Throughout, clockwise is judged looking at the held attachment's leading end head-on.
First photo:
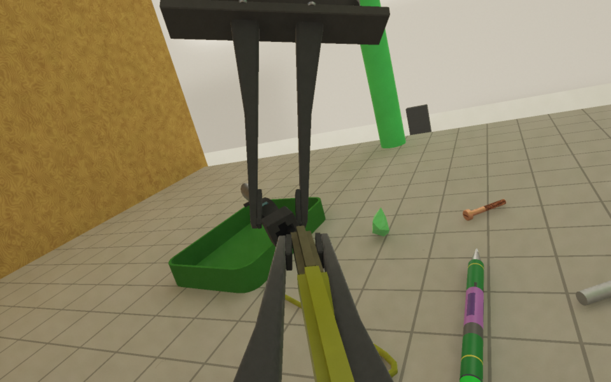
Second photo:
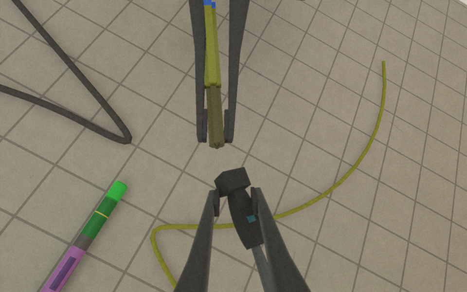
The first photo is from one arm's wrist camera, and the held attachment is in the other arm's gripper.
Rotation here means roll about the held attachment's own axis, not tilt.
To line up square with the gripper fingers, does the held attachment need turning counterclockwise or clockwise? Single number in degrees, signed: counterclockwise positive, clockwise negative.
-25
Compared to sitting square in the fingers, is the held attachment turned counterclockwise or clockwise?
counterclockwise
